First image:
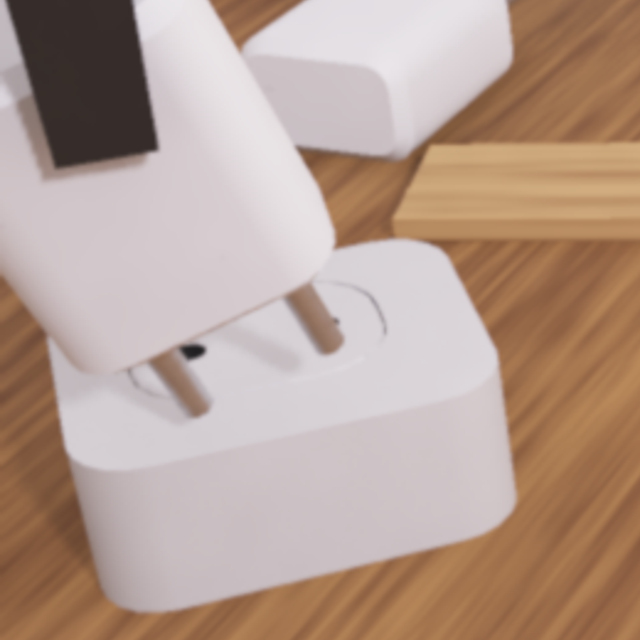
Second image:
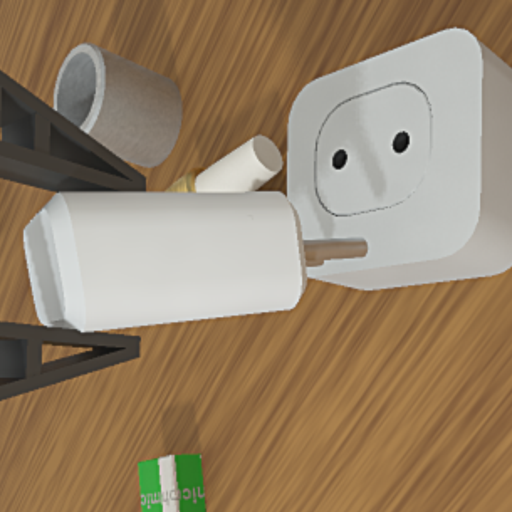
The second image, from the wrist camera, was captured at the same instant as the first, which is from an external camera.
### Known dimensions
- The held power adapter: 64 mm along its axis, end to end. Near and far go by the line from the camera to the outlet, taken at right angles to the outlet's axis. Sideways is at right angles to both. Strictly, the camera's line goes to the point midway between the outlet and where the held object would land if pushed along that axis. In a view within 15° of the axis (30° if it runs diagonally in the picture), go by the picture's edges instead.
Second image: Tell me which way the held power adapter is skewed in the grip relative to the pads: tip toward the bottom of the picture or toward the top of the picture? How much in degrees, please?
12° up
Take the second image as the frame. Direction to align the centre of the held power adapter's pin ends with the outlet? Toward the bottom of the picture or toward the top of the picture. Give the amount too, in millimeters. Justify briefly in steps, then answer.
Tip at (341, 252), outlet at (369, 151)
Gap along the axis ≈ 7.9 mm
Pushed straight in, it lands at (363, 258)
Its miss has a component of 102.3 px toward the bottom of the picture
Scale that way ≈ 4.29 px/mm
Offset = 102.3 / 4.29 = 23.8 mm
Final answer: 23.8 mm up
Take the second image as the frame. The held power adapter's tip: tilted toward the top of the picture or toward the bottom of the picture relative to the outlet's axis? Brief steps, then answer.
Tip at (341, 252)
50 mm back along its center line: (119, 266)
If it were straight, that would be at (151, 197)
The difference has a component of 82.8 px toward the bottom of the picture
At about 5.45 px/mm, that's 82.8 / 5.45 = 15.2 mm
Its rear end leans asin(15.2 / 50) = 18° that way, so its tip points toward the top of the picture
Final answer: Up
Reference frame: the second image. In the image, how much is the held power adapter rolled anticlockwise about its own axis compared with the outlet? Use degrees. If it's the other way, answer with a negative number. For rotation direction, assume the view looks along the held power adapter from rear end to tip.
-2
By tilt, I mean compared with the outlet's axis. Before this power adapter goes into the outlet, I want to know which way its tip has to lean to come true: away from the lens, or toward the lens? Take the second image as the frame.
Away from the lens
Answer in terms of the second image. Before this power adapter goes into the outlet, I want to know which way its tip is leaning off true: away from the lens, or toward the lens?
Toward the lens
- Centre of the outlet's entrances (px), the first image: (255, 338)
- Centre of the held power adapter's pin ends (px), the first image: (265, 377)
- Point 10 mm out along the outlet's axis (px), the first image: (243, 277)
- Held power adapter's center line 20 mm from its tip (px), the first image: (197, 275)
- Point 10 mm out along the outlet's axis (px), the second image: (341, 137)
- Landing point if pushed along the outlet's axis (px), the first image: (275, 427)
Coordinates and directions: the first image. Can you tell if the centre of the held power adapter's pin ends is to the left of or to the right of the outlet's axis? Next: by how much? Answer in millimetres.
0.3 mm right
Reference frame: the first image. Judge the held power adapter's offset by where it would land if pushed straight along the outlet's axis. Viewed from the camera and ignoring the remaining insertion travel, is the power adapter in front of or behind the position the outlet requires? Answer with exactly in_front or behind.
in_front
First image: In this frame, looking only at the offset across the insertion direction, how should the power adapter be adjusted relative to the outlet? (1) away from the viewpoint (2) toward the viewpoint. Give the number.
1
